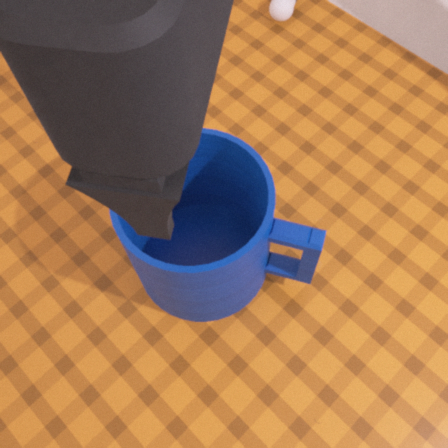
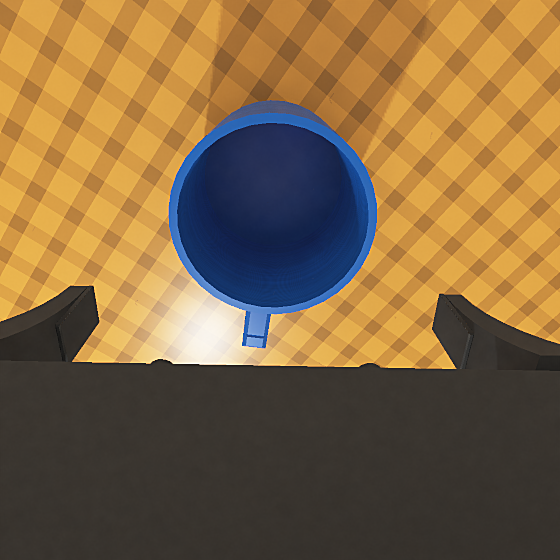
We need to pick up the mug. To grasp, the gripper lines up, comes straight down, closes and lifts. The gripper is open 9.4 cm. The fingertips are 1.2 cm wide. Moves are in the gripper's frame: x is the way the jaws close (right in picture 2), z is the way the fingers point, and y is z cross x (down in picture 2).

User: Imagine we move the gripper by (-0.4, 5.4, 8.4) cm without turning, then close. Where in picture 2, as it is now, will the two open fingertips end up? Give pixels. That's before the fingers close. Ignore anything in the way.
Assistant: (164, 320) and (351, 324)

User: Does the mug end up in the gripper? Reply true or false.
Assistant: true

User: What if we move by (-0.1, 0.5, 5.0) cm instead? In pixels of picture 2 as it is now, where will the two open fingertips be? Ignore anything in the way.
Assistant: (143, 254) and (386, 260)

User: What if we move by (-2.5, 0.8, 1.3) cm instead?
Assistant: (34, 305) and (338, 312)
